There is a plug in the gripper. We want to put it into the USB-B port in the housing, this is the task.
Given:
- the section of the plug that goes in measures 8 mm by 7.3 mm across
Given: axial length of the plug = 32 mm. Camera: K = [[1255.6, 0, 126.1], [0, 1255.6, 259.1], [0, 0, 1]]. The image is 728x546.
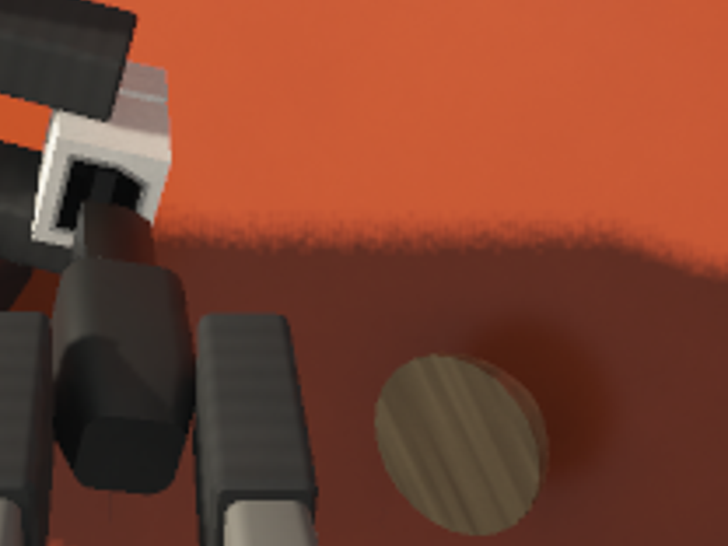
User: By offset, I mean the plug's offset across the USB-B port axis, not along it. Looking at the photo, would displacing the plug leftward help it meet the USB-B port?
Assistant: Yes
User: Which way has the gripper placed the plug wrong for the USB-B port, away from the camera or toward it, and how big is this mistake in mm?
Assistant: Away from the camera, 1 mm.
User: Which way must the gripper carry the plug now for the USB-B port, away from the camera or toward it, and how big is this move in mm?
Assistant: Toward the camera, 1 mm.
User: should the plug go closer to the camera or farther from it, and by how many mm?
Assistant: closer to the camera, 1 mm
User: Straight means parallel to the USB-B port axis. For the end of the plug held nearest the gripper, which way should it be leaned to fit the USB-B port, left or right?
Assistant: left
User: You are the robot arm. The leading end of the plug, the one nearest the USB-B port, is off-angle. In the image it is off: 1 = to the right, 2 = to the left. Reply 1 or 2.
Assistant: 2
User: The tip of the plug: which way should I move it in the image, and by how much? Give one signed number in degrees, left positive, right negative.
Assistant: -4°
